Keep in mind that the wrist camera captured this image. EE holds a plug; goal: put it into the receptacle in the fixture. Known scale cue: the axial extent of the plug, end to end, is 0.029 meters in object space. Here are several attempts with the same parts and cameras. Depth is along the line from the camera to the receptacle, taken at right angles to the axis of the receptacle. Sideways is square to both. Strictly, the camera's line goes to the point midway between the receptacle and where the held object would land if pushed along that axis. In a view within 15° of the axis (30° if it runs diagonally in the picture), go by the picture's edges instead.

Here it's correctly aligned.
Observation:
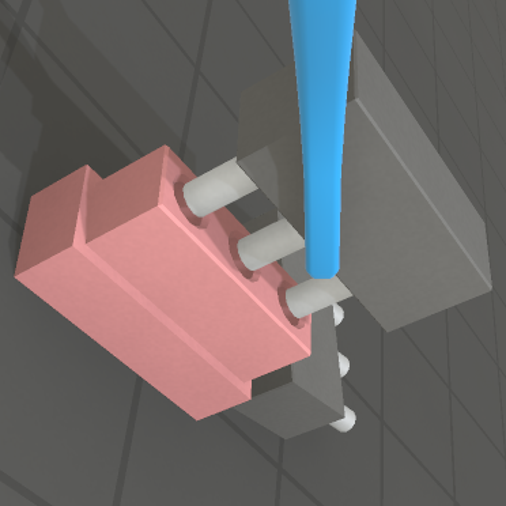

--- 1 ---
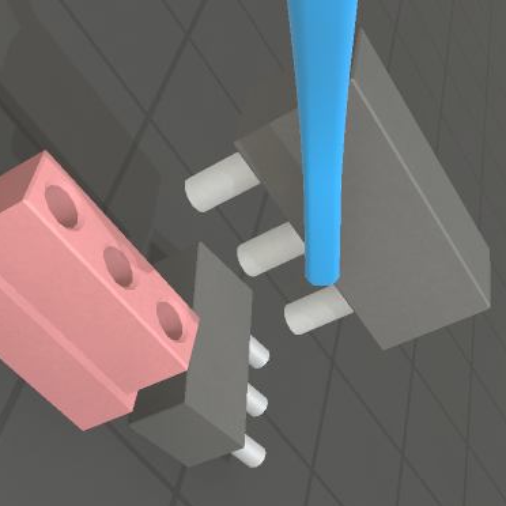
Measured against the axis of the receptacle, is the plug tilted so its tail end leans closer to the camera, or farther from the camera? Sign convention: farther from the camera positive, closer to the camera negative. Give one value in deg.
+1.2
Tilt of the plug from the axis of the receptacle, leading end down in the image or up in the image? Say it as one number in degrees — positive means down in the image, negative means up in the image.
+0.7
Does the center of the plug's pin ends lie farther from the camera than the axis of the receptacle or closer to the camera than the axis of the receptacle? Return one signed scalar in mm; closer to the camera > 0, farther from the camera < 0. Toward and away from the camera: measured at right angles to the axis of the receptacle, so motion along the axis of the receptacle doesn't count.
-1.6
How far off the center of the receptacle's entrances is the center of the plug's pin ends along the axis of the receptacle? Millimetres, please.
18.2 mm

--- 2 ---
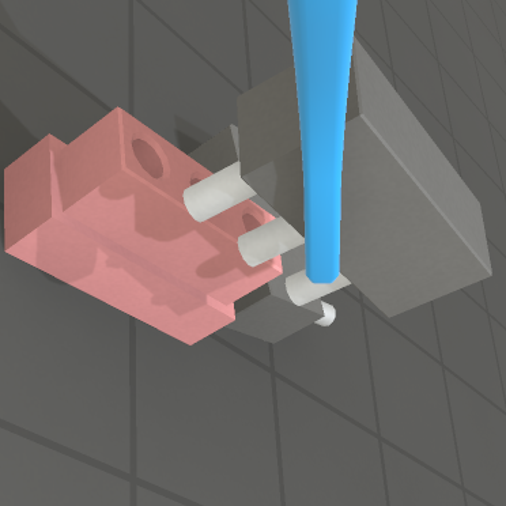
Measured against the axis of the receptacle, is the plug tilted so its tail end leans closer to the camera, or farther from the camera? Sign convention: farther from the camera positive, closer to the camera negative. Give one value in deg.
+2.2
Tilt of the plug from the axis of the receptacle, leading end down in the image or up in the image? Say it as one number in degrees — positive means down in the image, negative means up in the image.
-5.1
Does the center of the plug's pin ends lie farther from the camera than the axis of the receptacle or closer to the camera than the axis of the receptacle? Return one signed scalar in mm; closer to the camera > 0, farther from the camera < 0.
+13.2
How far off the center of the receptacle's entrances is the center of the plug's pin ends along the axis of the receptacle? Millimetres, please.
7.9 mm

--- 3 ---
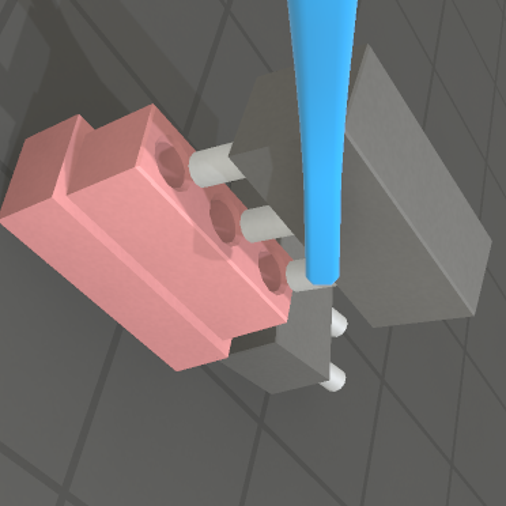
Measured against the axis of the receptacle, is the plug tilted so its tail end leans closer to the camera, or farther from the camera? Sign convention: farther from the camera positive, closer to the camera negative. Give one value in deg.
-6.2
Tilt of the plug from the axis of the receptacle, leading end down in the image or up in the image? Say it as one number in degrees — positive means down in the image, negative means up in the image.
-6.2
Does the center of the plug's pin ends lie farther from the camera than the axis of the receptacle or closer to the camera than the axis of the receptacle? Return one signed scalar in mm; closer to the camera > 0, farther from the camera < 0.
-1.5
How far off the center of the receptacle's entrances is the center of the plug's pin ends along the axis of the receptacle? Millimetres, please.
2.6 mm

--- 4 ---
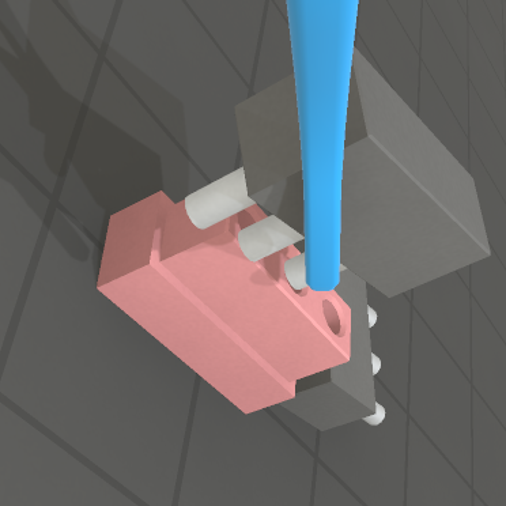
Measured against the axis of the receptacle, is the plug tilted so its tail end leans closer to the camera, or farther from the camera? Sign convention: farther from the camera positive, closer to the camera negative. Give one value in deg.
+1.8
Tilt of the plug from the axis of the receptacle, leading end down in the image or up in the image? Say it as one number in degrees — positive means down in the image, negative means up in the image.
+1.7
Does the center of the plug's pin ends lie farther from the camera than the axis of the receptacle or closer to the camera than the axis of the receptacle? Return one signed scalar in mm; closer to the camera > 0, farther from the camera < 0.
+19.1
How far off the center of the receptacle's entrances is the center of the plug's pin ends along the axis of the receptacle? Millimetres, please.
4.0 mm
